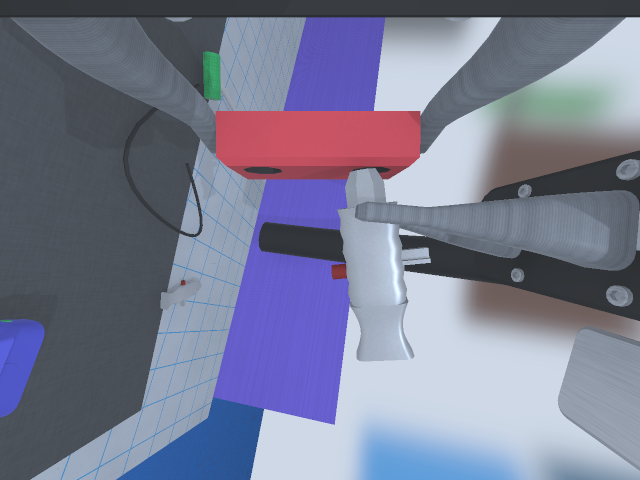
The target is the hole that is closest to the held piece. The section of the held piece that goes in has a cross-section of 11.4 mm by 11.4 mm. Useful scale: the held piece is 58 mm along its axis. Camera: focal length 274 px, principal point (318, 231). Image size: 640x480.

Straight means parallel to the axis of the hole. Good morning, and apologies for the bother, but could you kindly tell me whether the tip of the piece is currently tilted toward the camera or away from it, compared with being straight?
Toward

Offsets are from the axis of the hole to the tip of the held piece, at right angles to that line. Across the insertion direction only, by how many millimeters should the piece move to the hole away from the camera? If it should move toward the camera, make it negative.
+10.3 mm

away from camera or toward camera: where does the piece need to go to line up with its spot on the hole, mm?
away from camera, 10.3 mm

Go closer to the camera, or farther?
Farther.

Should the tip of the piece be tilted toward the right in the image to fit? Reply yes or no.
yes

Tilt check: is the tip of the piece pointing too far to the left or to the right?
left

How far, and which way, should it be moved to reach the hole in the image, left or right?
2.6 mm right

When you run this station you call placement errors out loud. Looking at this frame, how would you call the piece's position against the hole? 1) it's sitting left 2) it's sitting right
1

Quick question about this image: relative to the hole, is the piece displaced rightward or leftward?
It's displaced leftward.
